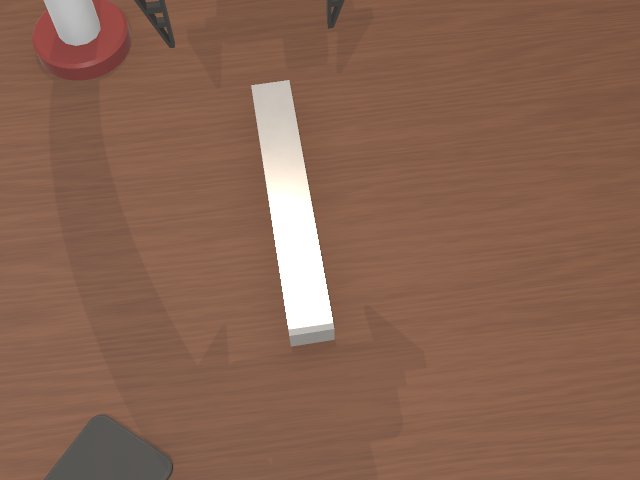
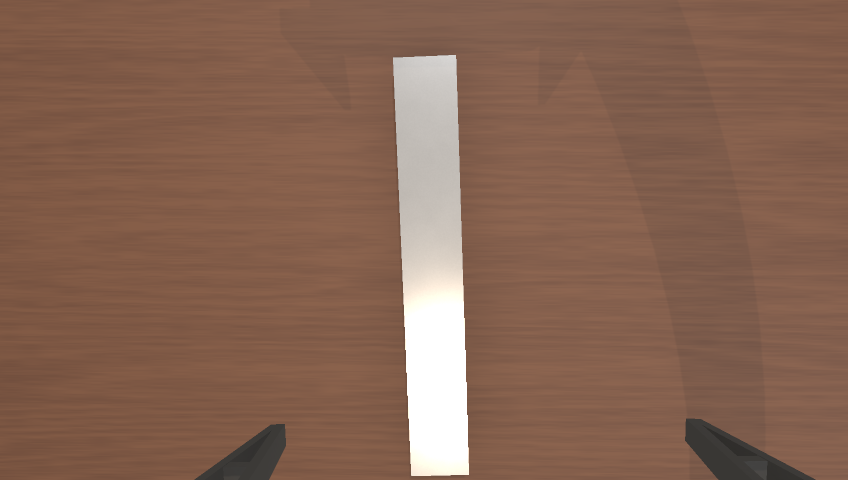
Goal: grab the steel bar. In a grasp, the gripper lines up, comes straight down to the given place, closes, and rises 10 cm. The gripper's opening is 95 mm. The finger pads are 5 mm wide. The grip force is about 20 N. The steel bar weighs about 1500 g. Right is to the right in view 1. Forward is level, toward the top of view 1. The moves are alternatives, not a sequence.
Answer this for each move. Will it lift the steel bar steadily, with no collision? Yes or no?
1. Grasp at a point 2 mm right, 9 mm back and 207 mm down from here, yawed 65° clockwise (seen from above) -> No
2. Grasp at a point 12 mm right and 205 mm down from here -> Yes
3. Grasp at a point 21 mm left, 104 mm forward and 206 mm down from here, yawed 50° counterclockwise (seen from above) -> No
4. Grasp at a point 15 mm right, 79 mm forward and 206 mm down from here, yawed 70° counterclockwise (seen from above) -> No
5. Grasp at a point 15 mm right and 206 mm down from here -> Yes
